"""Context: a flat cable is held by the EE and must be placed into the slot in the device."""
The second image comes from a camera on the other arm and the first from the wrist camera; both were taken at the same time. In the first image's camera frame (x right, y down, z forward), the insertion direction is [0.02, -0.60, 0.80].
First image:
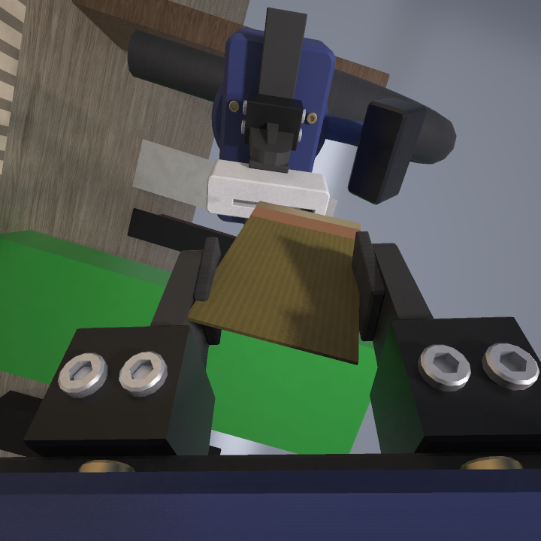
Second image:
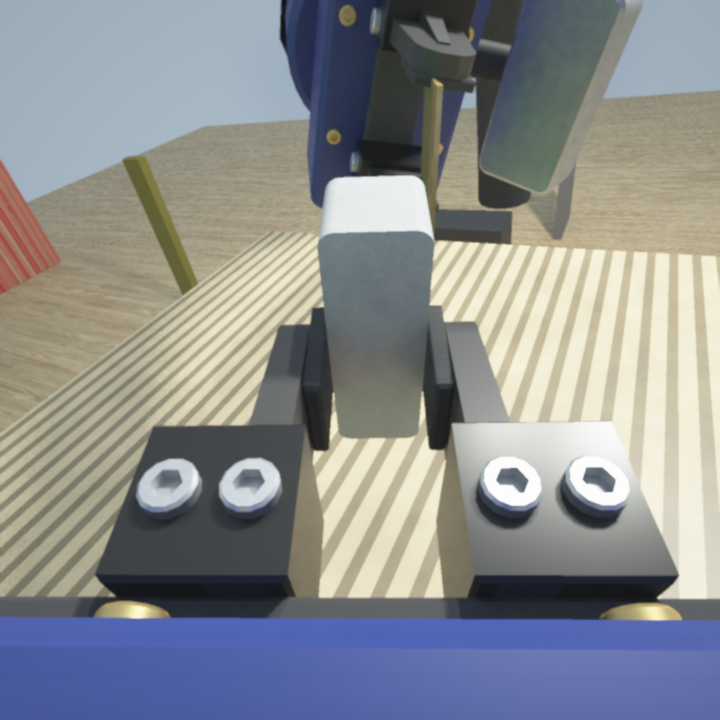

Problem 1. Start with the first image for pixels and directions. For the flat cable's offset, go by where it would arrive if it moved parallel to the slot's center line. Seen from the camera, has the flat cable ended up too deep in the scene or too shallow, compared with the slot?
Too shallow
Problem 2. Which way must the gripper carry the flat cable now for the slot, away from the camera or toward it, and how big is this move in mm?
Away from the camera, 11.9 mm.
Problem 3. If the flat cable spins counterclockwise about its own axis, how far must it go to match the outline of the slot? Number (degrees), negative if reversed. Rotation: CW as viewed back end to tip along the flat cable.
0
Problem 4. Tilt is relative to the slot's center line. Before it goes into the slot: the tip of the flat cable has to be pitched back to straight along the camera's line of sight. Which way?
Toward the lens
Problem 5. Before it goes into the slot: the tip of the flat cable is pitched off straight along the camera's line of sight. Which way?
Away from the lens
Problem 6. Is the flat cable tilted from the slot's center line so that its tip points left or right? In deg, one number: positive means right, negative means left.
11
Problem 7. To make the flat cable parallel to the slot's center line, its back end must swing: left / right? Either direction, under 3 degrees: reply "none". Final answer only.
right
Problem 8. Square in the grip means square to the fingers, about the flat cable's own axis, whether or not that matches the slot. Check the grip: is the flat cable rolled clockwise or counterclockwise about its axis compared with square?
clockwise
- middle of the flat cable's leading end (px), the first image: (309, 213)
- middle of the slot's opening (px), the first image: (273, 207)
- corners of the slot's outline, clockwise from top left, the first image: (232, 199), (314, 210), (313, 216), (232, 205)
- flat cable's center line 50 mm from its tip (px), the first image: (270, 336)
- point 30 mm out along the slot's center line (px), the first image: (272, 254)
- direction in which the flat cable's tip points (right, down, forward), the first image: [0.21, -0.53, 0.82]
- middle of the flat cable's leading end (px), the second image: (435, 165)
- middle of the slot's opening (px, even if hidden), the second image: (367, 282)
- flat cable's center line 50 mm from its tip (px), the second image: (424, 129)
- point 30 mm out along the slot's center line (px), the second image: (368, 201)
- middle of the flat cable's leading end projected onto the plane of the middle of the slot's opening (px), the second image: (452, 239)
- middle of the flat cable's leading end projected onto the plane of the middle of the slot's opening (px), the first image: (303, 174)
